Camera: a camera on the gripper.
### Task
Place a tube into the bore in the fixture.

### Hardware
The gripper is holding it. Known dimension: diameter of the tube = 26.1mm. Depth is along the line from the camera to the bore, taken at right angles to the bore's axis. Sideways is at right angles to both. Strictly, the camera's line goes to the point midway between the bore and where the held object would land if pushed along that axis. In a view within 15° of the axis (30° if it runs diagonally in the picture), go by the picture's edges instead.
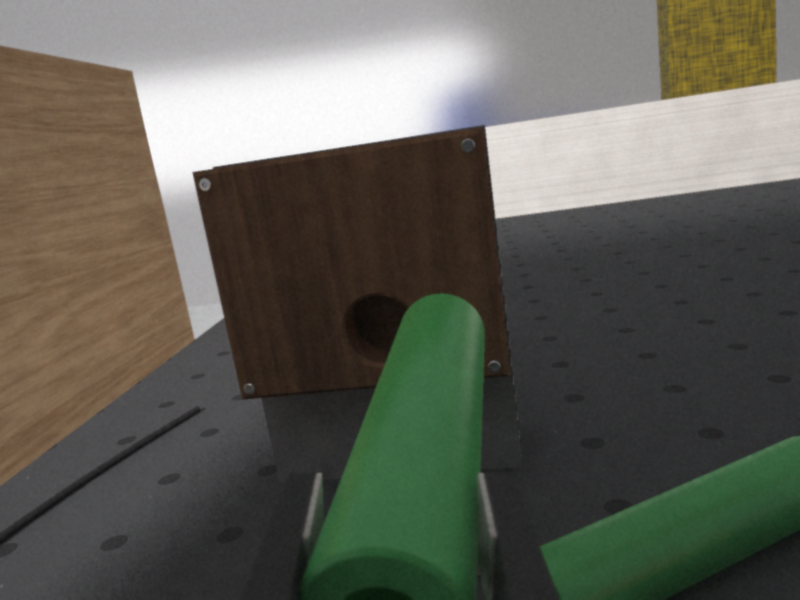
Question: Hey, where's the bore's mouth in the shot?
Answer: [379, 330]
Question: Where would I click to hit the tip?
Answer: [442, 333]
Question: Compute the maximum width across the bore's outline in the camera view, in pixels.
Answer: 71 px
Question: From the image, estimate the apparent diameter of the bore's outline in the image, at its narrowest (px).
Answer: 66 px
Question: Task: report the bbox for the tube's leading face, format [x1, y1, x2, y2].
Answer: [400, 293, 484, 372]
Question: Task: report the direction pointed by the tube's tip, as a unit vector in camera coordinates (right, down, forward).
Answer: [0.14, -0.32, 0.94]
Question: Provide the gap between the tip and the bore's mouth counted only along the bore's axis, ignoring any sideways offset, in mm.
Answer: 43.1 mm
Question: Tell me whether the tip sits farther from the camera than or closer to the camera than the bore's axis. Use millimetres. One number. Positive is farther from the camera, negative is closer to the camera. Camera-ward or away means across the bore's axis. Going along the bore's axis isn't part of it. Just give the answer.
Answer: -22.3
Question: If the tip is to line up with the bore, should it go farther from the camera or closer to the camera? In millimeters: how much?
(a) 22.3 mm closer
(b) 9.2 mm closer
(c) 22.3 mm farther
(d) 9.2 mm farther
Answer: c
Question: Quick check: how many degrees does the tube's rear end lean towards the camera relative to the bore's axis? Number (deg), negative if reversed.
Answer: -3.8
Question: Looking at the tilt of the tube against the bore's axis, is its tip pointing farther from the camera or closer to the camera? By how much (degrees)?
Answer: closer, 3.8°
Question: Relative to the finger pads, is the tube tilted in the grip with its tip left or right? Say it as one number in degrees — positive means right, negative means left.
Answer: 7.9
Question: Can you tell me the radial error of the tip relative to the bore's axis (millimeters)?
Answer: 30.1 mm
